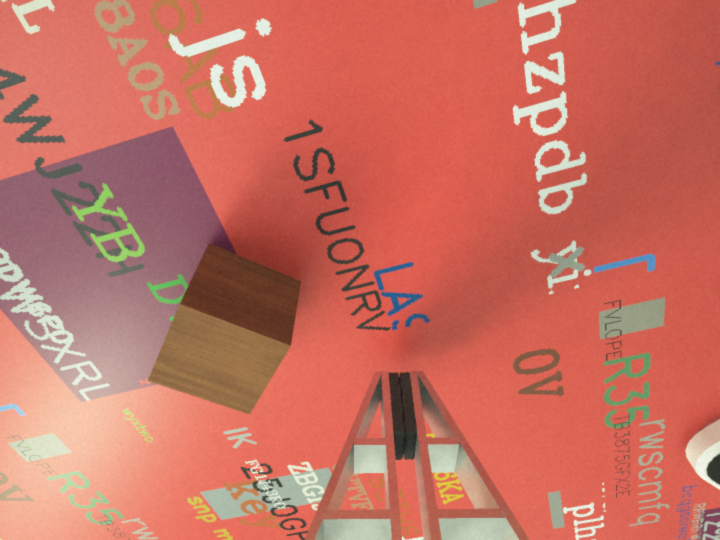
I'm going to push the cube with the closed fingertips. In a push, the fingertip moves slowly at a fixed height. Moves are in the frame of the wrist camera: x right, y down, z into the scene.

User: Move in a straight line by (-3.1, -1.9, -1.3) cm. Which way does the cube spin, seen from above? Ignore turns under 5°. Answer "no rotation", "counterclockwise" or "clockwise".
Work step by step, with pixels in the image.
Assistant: The push goes from (398, 384) to (255, 308).
In the image, it goes mostly left.
The center of mass is at (229, 327). Projected to the push's height, it's at (232, 316).
The push's line passes above the center of mass.
Pushing left, above the center of mass, turns it counterclockwise.
Answer: counterclockwise

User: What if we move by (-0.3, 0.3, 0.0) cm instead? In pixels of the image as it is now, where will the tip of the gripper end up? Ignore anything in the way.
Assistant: (386, 398)

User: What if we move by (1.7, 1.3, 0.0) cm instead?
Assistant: (471, 441)
